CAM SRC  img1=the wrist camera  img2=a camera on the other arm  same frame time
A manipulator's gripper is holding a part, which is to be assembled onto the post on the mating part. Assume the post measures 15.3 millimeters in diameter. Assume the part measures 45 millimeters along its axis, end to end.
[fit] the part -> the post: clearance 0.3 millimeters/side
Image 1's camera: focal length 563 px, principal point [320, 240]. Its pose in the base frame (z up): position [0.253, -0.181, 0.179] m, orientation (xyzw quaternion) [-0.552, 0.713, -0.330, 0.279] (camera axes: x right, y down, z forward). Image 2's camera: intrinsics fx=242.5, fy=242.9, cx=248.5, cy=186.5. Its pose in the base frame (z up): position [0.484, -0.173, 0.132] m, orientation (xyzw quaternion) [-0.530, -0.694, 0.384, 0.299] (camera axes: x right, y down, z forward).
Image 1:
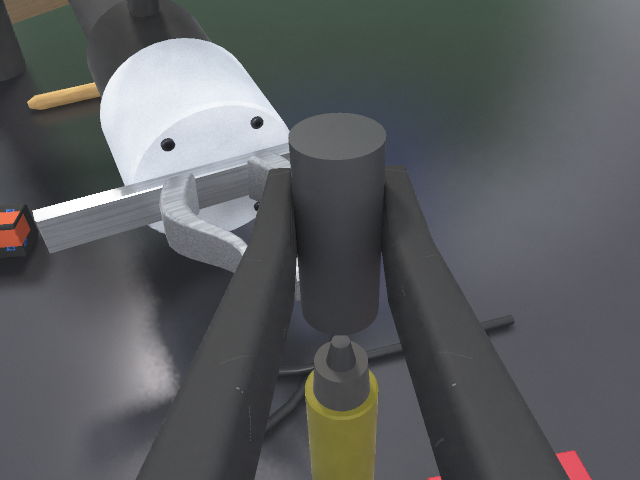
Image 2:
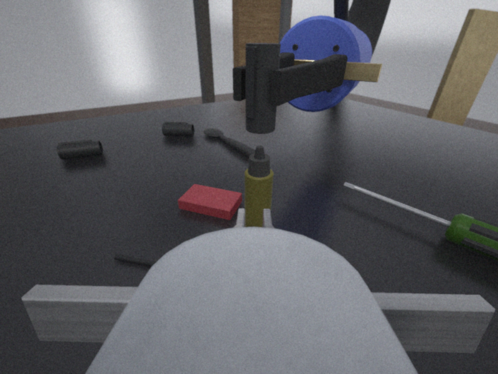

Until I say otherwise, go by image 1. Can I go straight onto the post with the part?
Yes. It's lined up and straight, so guide it straight on.
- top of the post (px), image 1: [340, 341]
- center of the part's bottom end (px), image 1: [340, 307]
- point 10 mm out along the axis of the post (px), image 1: [340, 312]
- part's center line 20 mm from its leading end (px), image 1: [338, 240]
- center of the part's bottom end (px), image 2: [260, 129]
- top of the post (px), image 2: [259, 146]
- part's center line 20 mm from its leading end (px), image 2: [261, 94]
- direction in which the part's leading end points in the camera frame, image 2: [-0.01, 0.85, 0.53]
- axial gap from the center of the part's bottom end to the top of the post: 12 mm
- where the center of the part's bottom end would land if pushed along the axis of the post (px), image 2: [259, 146]
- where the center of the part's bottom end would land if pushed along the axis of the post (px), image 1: [340, 340]
